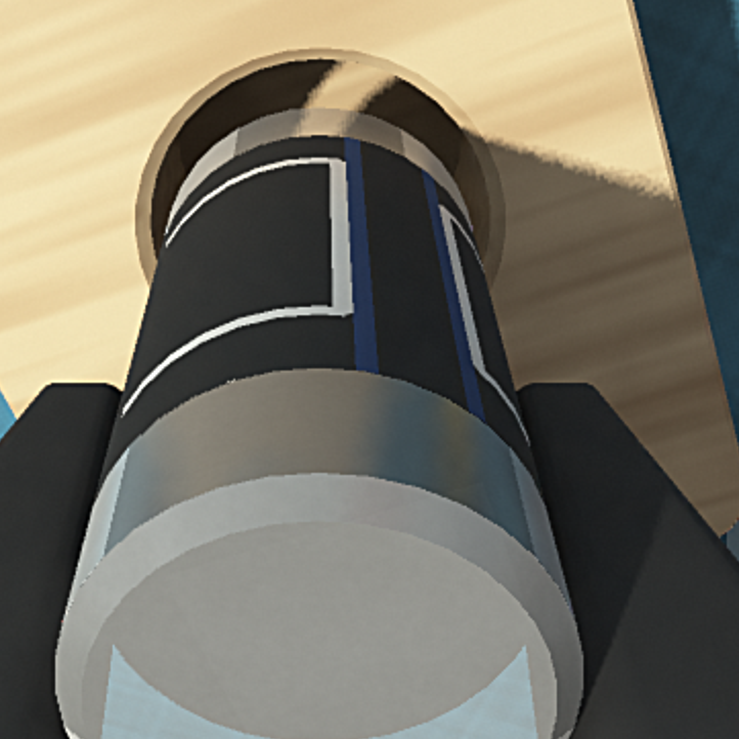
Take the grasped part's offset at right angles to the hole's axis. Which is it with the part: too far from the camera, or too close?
Too far from the camera, 1.3 mm.

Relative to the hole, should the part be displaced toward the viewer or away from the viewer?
Toward the viewer

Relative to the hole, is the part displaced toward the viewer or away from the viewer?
Away from the viewer
